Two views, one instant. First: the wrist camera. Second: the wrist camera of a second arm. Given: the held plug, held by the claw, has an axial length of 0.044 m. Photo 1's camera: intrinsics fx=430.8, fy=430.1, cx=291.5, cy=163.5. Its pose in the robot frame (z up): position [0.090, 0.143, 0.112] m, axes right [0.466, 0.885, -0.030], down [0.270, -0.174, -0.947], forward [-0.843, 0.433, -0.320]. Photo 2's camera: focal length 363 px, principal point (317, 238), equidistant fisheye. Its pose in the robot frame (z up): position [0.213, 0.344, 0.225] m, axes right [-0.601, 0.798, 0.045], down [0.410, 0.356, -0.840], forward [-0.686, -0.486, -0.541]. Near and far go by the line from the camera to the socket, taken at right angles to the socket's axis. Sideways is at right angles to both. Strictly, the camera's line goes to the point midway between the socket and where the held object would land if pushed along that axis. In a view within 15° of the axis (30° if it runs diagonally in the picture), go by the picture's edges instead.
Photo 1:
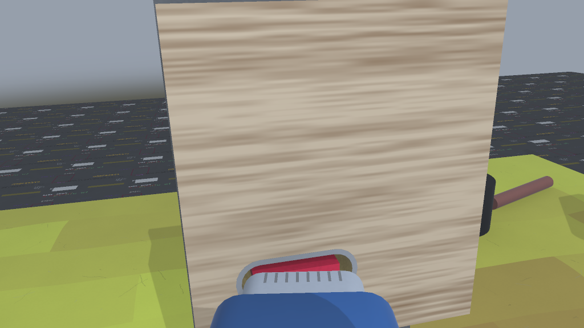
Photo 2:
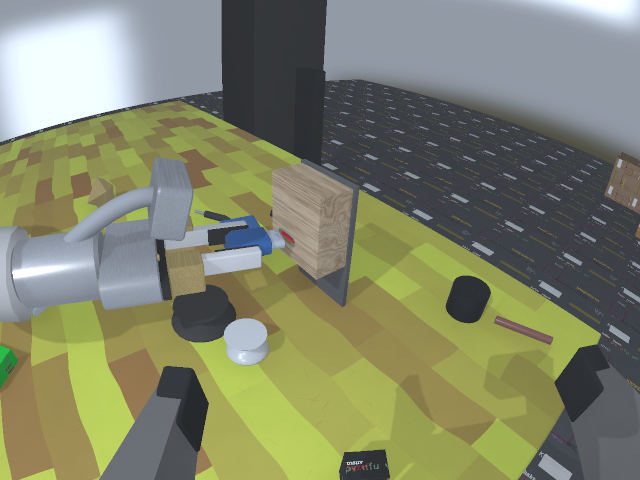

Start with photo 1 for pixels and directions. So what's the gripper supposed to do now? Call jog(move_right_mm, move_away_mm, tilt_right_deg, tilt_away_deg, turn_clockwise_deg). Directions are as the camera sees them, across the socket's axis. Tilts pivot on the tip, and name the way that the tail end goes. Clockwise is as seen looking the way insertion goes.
jog(0.1, 1.1, 12, 9, 0)
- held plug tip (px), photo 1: (303, 288)
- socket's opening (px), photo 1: (298, 276)
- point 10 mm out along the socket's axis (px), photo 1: (311, 306)
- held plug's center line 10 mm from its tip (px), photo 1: (303, 320)
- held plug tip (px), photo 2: (280, 238)
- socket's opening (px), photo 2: (286, 237)
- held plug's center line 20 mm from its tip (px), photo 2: (257, 241)
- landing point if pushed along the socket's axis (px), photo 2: (286, 236)
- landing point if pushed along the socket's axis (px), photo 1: (296, 272)
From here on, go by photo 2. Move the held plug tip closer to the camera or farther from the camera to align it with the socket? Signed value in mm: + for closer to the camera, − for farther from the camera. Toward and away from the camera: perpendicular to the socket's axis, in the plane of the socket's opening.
0
